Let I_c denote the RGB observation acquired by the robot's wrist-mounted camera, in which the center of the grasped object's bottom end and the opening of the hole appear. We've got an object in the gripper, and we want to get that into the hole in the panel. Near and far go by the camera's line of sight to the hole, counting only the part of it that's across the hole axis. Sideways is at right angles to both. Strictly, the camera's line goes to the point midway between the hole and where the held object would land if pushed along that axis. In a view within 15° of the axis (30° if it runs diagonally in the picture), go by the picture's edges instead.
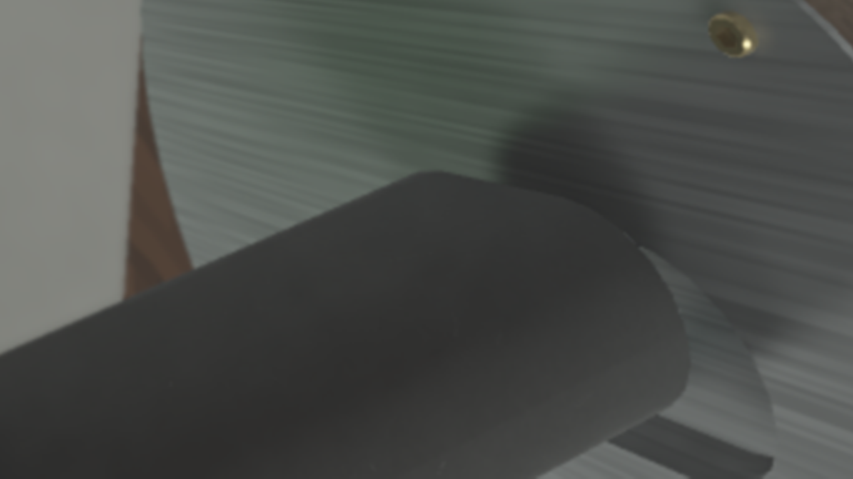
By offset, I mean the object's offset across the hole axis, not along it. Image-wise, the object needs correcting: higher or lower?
Lower
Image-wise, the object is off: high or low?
High
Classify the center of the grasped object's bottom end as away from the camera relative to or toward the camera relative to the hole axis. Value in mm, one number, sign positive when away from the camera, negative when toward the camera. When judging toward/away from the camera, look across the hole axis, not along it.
-5.3
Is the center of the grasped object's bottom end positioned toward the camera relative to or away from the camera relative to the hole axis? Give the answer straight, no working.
Toward
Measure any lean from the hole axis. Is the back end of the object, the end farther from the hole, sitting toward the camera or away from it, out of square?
Toward the camera
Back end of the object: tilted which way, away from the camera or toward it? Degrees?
Toward the camera, 3°
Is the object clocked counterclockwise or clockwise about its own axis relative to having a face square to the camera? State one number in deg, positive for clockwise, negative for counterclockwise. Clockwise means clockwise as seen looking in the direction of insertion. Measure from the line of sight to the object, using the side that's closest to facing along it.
+29
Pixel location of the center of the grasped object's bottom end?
(531, 280)
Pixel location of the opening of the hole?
(593, 336)
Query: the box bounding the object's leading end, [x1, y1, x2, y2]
[406, 175, 687, 399]
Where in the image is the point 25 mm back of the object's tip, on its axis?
(343, 370)
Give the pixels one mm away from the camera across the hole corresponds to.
5.4
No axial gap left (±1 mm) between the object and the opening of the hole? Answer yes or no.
No
